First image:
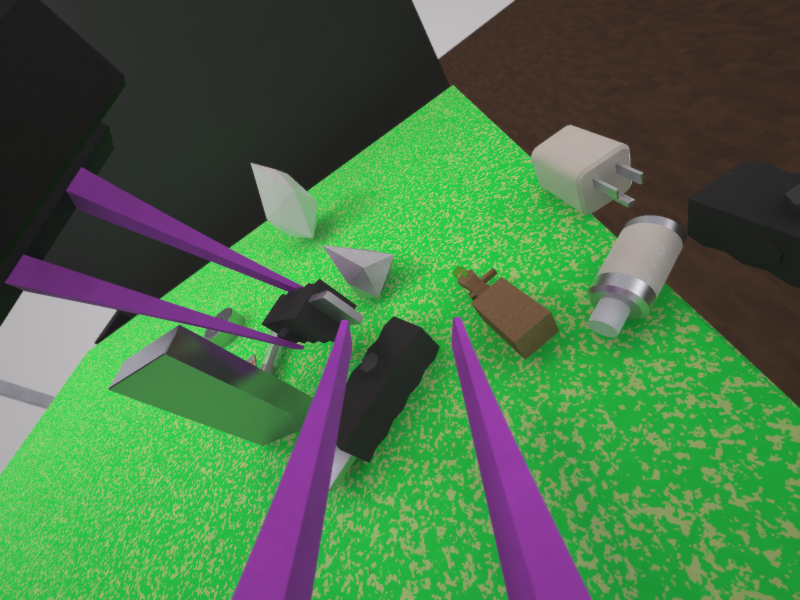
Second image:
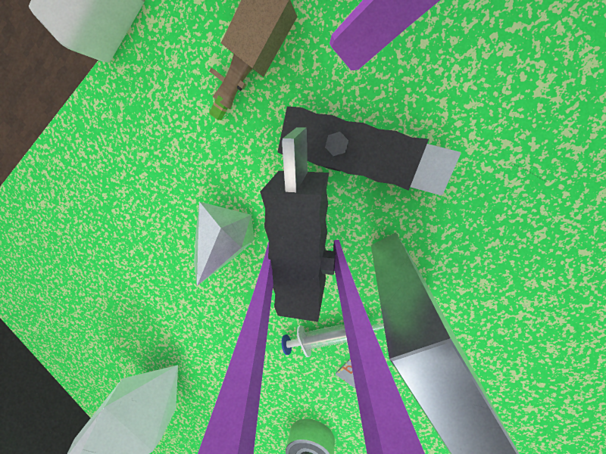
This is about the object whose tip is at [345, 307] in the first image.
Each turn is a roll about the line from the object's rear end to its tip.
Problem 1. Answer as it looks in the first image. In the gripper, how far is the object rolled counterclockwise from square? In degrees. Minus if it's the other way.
-12
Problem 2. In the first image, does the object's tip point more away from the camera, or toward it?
toward
